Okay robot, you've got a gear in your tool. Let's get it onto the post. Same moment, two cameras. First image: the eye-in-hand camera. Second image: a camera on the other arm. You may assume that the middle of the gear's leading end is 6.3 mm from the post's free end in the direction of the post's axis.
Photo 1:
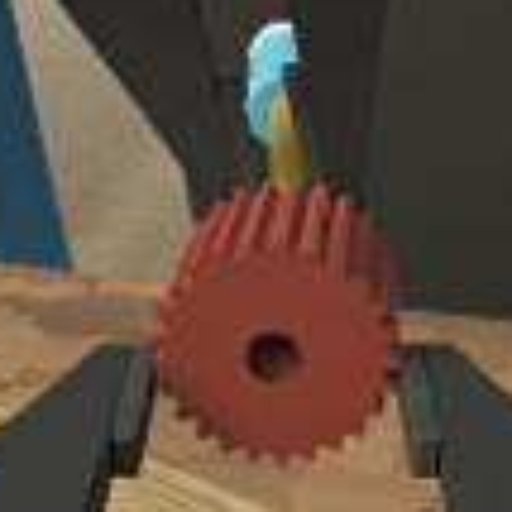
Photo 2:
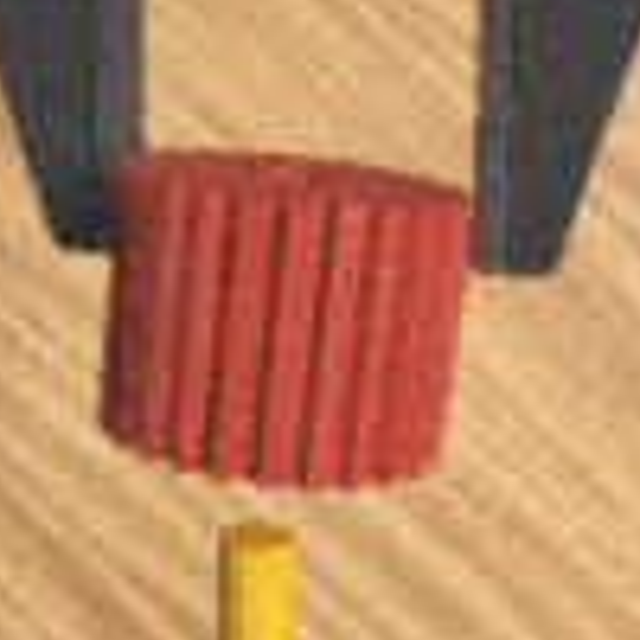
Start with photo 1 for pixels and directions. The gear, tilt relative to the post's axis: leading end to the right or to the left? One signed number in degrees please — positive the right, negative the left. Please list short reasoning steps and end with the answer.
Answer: Leading end at [289, 283]
10 mm back along its center line: [281, 323]
If it were straight, that would be at [290, 319]
The difference has a component of 9.8 px to the left
At about 10.11 px/mm, that's 9.8 / 10.11 = 1.0 mm
Its rear end leans asin(1.0 / 10) = 6° that way, so its leading end points to the right
Final answer: 6

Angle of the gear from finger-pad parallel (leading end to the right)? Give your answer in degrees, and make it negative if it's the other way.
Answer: 5

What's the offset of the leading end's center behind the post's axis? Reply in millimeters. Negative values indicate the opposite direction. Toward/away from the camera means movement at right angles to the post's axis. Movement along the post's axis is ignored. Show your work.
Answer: Photo 1: leading end at [289, 283], post at [292, 240]
Photo 2: leading end at [269, 434], post at [255, 535]
Let g be the gap along the axis, d the offset away from photo 1's camera, and s the offset to the right in photo 1
s ≈ -0.4 mm
In photo 1 it looks 4.6 mm out along the axis: 0.32 g + 0.95 d = 4.6
In photo 2 it looks 6.8 mm out along the axis: 0.93 g + 0.37 d + 0.07 s = 6.8
Solving: g = 6.3 mm, d = 2.7 mm
Final answer: 2.7

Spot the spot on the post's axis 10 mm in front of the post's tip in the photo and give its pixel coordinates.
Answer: [293, 271]

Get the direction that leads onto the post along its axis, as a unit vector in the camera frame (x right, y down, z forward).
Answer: [0.03, -0.35, 0.94]

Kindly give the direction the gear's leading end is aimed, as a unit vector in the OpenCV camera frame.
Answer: [0.13, -0.39, 0.91]

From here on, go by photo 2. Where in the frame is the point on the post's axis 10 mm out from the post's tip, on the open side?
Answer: [255, 393]

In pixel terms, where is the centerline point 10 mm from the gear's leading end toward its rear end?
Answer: [285, 290]

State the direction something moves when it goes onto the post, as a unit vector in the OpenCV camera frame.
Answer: [0.00, 0.92, 0.40]

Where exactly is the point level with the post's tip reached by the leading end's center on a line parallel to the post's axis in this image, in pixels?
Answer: [269, 521]

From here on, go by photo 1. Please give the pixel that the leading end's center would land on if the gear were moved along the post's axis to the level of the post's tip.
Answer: [289, 263]
